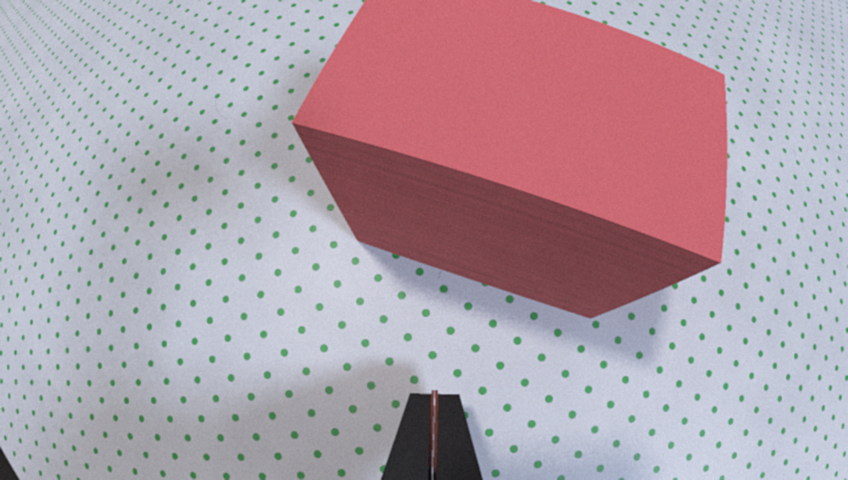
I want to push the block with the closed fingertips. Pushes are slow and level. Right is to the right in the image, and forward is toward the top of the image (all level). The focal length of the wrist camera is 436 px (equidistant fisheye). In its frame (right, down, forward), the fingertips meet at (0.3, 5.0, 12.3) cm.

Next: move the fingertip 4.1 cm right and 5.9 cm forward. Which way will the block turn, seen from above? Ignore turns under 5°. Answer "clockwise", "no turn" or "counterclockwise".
counterclockwise

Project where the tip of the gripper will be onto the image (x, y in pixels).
(557, 222)

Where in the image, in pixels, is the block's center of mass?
(512, 168)
